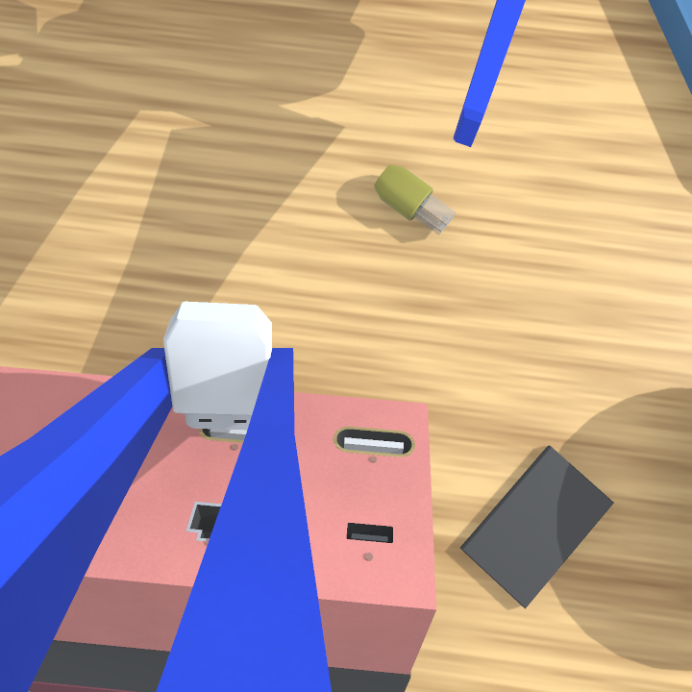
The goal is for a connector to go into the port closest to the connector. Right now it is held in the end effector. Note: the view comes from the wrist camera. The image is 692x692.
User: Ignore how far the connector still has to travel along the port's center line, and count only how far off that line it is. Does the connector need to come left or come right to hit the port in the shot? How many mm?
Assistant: Right, 3.9 mm

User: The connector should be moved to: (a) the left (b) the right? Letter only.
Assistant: b

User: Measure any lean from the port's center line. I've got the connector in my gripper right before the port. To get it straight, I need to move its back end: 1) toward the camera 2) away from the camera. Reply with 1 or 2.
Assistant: 1

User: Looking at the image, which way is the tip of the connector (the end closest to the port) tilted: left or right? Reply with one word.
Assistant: left

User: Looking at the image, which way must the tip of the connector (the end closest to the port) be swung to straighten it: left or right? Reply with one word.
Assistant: right

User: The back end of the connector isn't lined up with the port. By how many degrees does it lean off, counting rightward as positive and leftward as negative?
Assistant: +4.1°

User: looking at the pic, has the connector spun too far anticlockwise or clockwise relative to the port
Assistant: anticlockwise

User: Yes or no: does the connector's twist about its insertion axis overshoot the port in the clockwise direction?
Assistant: No
